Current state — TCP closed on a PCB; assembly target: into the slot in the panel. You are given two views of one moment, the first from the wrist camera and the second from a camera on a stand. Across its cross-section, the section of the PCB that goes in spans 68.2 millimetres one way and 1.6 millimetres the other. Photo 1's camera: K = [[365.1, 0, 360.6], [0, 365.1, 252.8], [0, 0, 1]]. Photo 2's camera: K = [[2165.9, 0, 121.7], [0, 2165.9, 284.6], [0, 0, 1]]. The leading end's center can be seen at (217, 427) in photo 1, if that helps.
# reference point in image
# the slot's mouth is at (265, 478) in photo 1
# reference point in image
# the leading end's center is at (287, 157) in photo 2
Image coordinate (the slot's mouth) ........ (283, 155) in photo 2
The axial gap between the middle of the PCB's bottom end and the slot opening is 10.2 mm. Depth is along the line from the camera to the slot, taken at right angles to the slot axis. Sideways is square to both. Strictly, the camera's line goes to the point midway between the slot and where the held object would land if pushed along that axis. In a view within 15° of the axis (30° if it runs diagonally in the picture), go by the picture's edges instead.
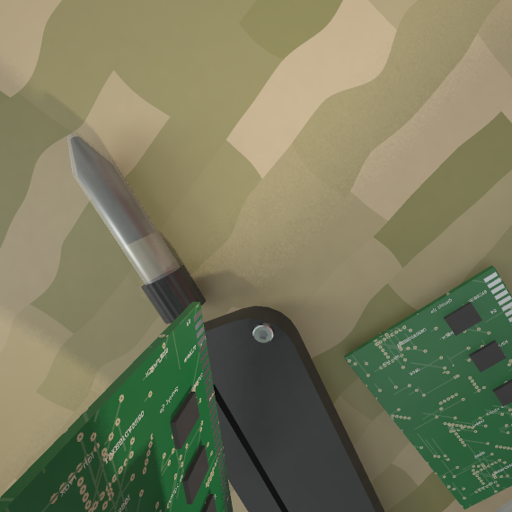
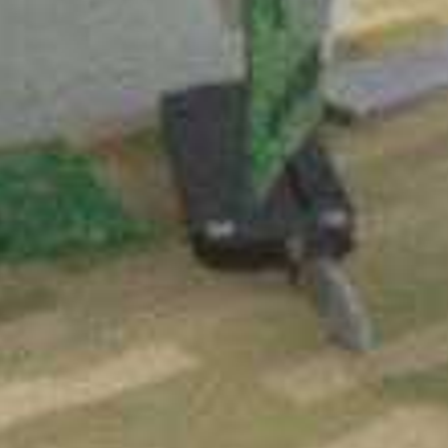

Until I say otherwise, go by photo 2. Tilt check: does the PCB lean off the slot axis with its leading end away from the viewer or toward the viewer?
toward
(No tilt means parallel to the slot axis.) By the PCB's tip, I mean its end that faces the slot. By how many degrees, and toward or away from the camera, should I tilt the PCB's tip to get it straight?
2 degrees, away from the camera.
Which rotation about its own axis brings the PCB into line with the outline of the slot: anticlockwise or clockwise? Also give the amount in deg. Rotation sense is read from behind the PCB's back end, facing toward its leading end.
21° anticlockwise
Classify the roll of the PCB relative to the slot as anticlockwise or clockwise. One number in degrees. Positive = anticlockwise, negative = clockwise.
-21
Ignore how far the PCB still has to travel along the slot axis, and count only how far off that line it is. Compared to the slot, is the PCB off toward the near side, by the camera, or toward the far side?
Toward the near side, 28.3 mm.
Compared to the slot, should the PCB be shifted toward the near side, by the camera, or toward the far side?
Toward the far side, 28.3 mm.
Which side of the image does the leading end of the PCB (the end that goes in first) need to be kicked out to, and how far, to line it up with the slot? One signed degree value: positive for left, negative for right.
-2°
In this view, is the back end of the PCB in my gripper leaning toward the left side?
No
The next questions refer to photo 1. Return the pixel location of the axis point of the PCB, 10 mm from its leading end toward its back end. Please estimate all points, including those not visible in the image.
(199, 463)
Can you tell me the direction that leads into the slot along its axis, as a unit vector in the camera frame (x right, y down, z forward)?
[-0.02, -0.28, 0.96]
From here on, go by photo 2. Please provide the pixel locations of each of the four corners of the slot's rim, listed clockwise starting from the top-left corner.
(260, 109), (268, 109), (309, 207), (300, 208)
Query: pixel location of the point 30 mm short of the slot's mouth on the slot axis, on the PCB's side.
(277, 33)
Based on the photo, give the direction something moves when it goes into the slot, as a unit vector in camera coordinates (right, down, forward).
[0.08, 0.91, 0.40]
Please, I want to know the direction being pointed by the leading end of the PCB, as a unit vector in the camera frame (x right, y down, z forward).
[0.04, 0.93, 0.38]
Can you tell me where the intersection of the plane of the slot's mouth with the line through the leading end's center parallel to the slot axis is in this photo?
(289, 200)
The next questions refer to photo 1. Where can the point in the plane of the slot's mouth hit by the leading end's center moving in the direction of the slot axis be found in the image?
(230, 399)
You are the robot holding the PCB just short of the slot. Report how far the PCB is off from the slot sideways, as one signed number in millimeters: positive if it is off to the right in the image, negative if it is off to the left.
-16.5 mm
